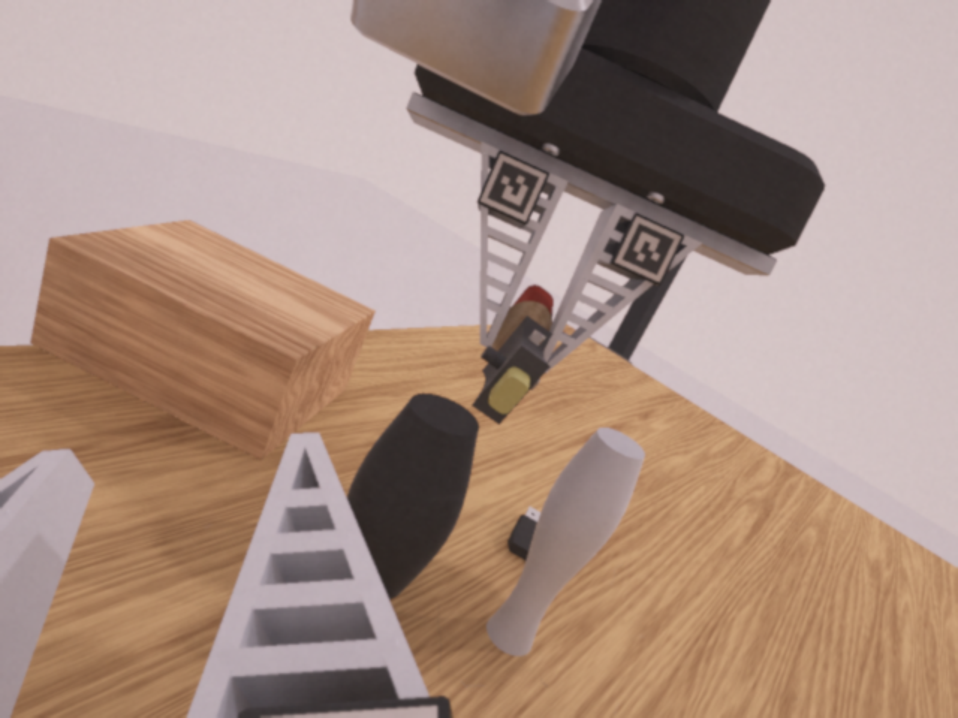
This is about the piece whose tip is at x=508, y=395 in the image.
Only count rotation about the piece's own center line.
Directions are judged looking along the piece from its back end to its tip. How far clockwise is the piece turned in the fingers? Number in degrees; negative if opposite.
-13
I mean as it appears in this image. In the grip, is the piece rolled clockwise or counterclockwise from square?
Clockwise
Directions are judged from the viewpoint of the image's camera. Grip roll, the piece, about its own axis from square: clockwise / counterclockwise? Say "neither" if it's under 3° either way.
Clockwise
